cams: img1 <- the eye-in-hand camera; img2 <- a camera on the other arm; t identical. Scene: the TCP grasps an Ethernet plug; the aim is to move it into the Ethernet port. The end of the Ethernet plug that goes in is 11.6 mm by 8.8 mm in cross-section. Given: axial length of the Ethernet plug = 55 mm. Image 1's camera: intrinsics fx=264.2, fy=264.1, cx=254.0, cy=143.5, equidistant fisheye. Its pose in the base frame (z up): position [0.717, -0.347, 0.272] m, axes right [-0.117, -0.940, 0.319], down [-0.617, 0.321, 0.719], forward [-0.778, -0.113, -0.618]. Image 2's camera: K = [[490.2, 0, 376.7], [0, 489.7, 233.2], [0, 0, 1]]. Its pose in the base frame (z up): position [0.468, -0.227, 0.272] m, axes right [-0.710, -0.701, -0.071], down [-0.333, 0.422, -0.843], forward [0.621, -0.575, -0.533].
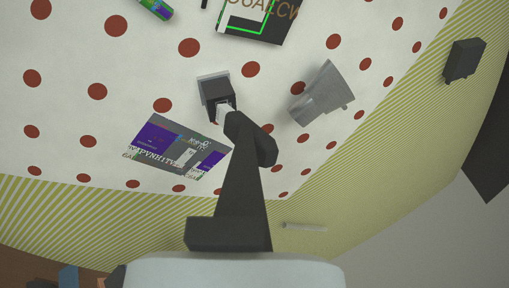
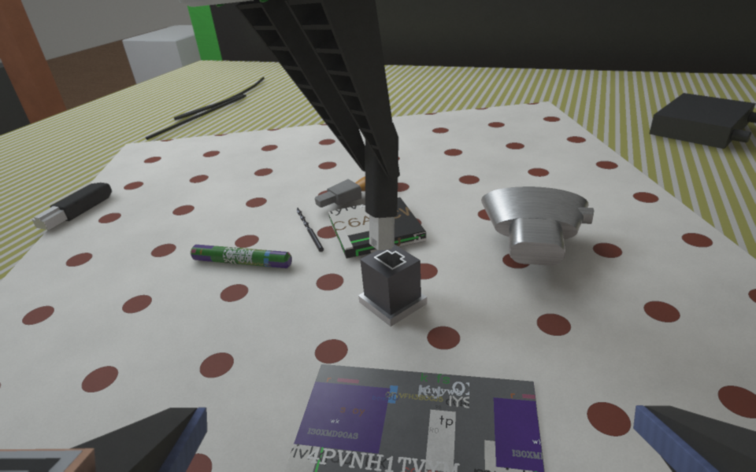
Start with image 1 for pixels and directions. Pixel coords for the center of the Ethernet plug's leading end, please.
[220, 111]
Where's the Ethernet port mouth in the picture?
[222, 108]
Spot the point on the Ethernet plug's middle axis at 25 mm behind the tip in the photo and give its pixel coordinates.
[240, 130]
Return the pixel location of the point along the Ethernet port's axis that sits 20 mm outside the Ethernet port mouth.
[230, 129]
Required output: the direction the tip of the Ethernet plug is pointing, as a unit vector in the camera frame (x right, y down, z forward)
[-0.54, -0.50, 0.68]
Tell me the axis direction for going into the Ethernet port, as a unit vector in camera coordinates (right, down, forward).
[-0.32, -0.72, 0.62]
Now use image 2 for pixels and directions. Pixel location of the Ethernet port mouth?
[389, 259]
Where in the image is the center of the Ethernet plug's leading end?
[380, 246]
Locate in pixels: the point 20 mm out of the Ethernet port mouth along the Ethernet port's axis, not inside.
[387, 222]
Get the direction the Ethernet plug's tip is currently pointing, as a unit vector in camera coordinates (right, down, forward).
[-0.01, 0.97, 0.26]
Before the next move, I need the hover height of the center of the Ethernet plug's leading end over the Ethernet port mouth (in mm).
7 mm
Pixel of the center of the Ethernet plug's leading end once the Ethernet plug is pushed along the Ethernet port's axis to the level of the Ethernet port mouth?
[381, 258]
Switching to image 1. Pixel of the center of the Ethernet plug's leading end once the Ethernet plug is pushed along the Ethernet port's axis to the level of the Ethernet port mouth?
[218, 105]
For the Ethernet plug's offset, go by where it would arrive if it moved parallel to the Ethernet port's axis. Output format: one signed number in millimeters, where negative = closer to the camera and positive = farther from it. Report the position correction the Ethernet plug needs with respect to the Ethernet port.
4
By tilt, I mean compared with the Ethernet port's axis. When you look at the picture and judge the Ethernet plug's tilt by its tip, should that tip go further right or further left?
The tip should go further right.
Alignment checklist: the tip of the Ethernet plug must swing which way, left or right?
right
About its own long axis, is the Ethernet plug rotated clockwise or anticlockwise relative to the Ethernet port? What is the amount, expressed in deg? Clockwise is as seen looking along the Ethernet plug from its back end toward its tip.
Clockwise, 17.9 degrees
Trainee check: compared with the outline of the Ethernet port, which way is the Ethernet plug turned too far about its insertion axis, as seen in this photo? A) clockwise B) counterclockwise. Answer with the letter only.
A
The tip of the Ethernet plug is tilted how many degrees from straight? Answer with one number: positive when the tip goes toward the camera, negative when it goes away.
-8.5°
